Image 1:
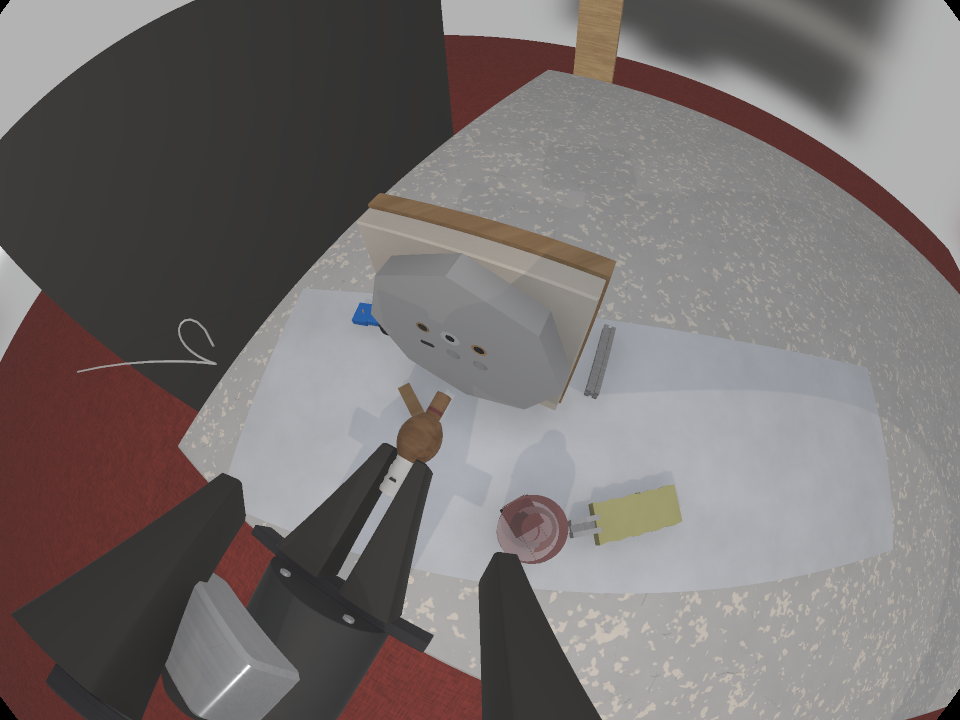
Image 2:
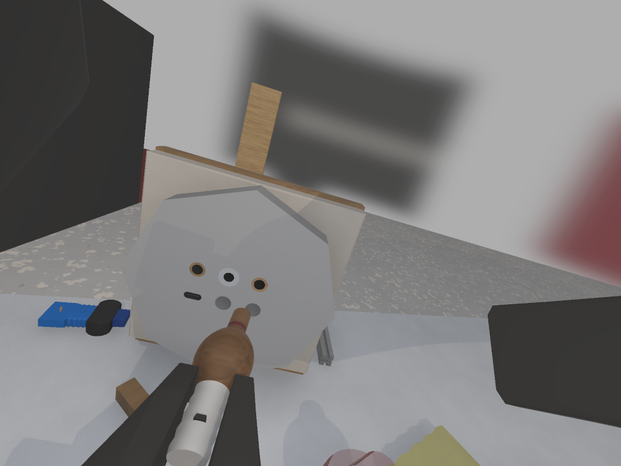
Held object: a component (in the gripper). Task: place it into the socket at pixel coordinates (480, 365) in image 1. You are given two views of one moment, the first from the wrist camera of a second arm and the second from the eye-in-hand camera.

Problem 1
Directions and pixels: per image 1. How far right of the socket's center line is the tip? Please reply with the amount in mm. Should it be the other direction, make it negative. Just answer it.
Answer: -8.6

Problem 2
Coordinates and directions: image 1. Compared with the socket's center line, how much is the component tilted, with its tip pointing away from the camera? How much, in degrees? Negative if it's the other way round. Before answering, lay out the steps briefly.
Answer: If it were straight, the component would be seen about 73° from end-on
It's seen about 80° from end-on
Its back end leans 80 - 73 = 7° away from the camera, so its tip points toward the camera
=> -7

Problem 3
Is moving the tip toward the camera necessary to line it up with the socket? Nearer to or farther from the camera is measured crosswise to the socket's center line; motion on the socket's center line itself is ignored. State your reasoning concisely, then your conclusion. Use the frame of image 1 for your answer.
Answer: Image 1: tip at (444, 395), socket at (480, 365)
Image 2: tip at (242, 314), socket at (252, 310)
Let g be the gap along the axis, d the offset away from image 1's camera, and s the offset to the right in image 1
s ≈ -8.6 mm
In image 1 it looks 20.7 mm out along the axis: 0.92 g + 0.4 d + 0.01 s = 20.7
In image 2 it looks 2.8 mm out along the axis: 0.59 g + 0.78 d + 0.2 s = 2.8
Solving: g = 29.9 mm, d = -16.8 mm
=> no

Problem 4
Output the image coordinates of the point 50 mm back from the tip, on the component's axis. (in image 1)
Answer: (393, 485)

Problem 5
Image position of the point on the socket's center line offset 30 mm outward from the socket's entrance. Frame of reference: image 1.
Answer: (454, 411)

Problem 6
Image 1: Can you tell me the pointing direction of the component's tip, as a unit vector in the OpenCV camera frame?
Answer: [0.46, -0.83, 0.31]

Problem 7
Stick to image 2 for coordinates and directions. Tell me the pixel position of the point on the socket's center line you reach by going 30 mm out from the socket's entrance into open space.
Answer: (241, 348)

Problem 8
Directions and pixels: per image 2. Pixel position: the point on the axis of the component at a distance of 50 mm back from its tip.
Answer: (193, 440)

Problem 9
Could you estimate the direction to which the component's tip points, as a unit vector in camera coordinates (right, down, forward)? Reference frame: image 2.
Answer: [0.04, -0.42, 0.91]

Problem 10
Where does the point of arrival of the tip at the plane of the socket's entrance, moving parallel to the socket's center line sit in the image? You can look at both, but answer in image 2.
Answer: (254, 280)

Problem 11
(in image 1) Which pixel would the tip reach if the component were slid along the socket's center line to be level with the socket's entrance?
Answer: (472, 346)
